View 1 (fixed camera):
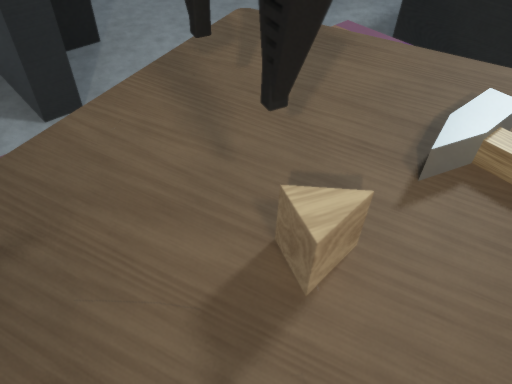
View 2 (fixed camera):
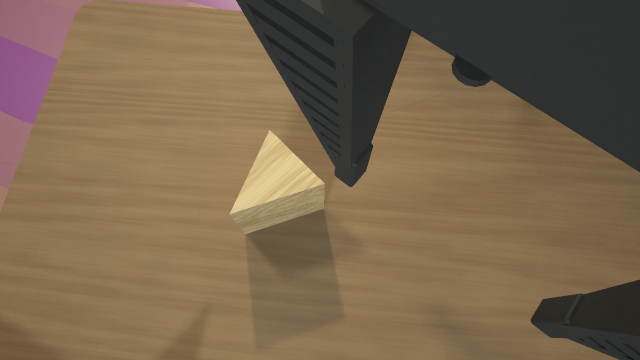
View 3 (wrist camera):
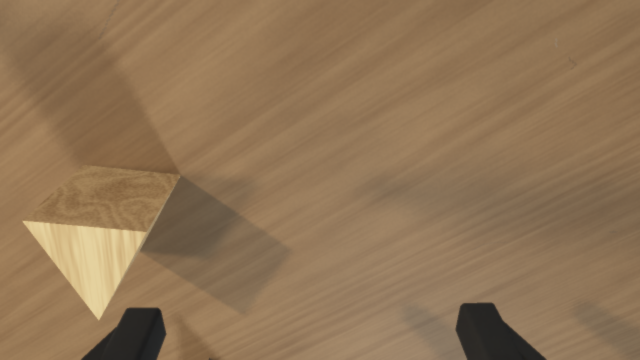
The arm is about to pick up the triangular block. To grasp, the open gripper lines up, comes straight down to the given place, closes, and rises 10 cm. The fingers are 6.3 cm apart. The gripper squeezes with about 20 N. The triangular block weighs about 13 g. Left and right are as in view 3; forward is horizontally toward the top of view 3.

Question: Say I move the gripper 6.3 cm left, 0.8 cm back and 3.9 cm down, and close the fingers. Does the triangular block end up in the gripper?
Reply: Yes

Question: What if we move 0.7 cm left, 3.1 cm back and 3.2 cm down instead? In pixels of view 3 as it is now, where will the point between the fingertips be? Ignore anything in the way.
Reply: [288, 315]

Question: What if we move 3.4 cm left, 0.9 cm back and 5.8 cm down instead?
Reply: [211, 213]

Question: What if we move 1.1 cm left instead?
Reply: [261, 319]
